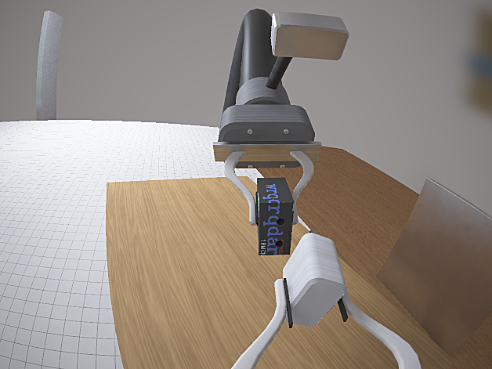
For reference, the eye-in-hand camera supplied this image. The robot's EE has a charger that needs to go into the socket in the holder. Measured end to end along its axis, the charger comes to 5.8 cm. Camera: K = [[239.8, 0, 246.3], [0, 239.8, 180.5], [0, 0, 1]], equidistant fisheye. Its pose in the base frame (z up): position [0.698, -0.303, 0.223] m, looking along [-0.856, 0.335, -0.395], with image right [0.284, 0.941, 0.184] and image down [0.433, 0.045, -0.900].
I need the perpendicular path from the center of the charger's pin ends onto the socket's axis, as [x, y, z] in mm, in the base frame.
[-5.5, -17.2, 0.4]
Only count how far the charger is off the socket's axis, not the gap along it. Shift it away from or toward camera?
Toward
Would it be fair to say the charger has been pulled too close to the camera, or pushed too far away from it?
pushed
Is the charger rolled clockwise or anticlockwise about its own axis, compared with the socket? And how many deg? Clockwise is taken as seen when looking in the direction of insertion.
21° clockwise
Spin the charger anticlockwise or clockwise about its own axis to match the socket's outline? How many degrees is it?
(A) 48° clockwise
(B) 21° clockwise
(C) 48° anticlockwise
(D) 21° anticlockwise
D
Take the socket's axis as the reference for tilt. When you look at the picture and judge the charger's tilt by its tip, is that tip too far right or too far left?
The tip is too far right.
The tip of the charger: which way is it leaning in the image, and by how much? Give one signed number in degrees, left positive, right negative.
-6°
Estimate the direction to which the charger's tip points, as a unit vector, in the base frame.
[-0.91, 0.42, -0.02]
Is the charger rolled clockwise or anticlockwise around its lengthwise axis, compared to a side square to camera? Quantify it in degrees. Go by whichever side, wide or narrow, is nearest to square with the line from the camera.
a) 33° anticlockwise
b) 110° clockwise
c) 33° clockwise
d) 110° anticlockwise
c
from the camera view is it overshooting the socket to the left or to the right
to the right
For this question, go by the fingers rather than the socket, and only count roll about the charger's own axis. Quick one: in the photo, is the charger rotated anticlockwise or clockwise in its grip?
It's rotated clockwise in its grip.
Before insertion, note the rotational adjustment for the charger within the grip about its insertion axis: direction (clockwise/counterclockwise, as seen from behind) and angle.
Counterclockwise, 21°
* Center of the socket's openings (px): x=280, y=233
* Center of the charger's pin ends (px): x=305, y=242
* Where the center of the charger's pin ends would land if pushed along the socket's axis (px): x=304, y=236
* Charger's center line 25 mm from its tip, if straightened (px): x=313, y=266
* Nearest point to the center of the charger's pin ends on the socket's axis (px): x=281, y=238
